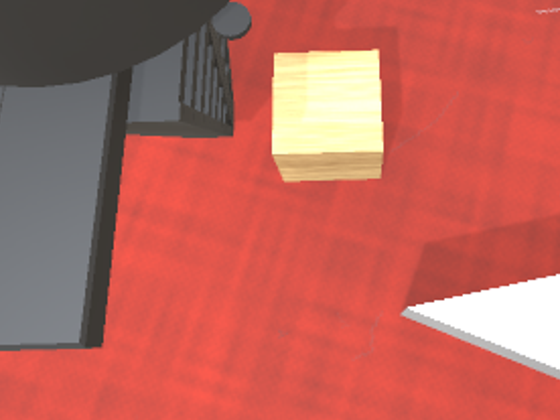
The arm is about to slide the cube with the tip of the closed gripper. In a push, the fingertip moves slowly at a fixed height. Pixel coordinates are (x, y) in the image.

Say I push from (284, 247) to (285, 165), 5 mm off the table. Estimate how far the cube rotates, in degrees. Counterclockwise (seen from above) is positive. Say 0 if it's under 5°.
-22
